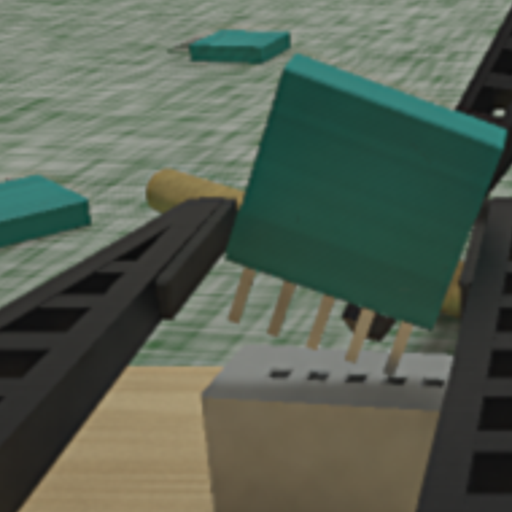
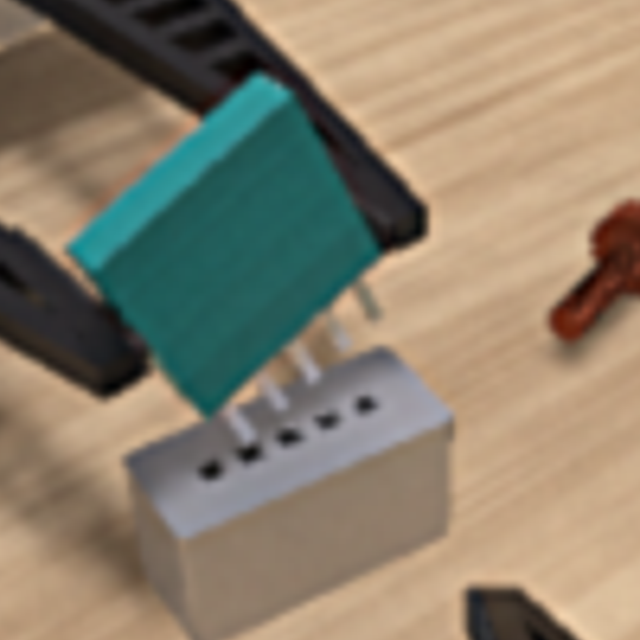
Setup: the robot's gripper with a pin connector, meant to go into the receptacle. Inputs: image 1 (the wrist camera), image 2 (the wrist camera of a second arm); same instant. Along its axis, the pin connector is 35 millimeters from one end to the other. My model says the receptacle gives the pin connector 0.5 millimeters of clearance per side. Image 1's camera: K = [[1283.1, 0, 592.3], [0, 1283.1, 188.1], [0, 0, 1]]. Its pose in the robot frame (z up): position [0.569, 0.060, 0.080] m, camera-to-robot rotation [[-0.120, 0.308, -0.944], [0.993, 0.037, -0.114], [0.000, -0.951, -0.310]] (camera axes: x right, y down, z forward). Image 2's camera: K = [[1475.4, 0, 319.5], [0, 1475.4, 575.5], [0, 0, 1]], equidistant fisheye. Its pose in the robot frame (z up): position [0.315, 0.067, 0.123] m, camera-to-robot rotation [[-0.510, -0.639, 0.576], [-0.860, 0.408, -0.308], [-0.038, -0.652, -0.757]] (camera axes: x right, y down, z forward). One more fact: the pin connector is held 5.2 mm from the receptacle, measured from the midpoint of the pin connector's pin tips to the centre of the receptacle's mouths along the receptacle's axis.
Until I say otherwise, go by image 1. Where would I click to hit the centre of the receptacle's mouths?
(356, 377)

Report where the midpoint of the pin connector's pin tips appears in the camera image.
(312, 345)

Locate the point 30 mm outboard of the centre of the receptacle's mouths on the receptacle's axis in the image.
(342, 153)

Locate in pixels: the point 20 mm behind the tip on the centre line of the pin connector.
(359, 210)

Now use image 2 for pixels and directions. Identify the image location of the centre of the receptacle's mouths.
(289, 435)

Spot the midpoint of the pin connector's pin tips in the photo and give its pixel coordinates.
(312, 375)

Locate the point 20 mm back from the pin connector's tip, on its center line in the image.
(240, 265)

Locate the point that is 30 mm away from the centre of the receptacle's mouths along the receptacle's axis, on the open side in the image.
(273, 221)

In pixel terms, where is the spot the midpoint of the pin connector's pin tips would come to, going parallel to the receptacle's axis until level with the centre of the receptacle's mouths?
(314, 408)

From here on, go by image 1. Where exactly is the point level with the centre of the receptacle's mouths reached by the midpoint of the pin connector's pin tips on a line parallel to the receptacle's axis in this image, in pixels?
(315, 383)

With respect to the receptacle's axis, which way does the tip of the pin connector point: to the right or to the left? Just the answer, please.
Left

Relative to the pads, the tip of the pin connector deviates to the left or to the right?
Left

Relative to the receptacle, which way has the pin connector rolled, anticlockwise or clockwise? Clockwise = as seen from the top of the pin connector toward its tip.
Anticlockwise

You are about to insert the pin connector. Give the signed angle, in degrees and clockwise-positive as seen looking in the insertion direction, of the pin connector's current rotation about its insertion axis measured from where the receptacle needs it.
-7°

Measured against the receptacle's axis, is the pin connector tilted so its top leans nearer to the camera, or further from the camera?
Nearer

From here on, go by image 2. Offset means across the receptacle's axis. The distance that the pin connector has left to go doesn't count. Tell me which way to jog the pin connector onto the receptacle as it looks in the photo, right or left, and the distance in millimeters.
Left, 3.1 millimeters

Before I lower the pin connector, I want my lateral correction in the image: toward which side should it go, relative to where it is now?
The left.
